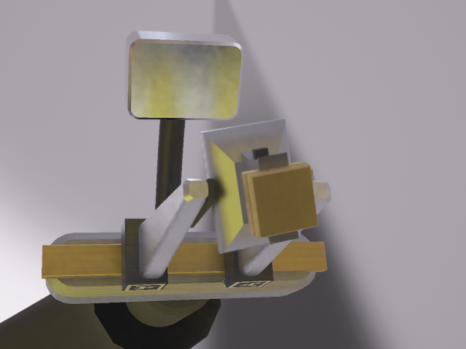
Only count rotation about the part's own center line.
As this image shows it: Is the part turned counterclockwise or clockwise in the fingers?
counterclockwise
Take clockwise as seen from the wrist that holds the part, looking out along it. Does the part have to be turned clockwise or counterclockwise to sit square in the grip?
counterclockwise
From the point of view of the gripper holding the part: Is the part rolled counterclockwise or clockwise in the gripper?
clockwise
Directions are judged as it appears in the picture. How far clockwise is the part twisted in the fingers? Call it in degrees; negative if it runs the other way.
-11.4
